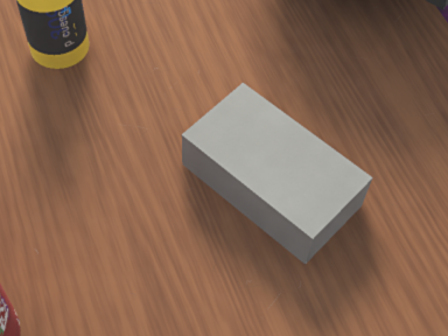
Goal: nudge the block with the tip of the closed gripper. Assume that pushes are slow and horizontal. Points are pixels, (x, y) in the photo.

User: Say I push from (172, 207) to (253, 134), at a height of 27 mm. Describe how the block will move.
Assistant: It slides, and turns clockwise by about 40° (seen from above).
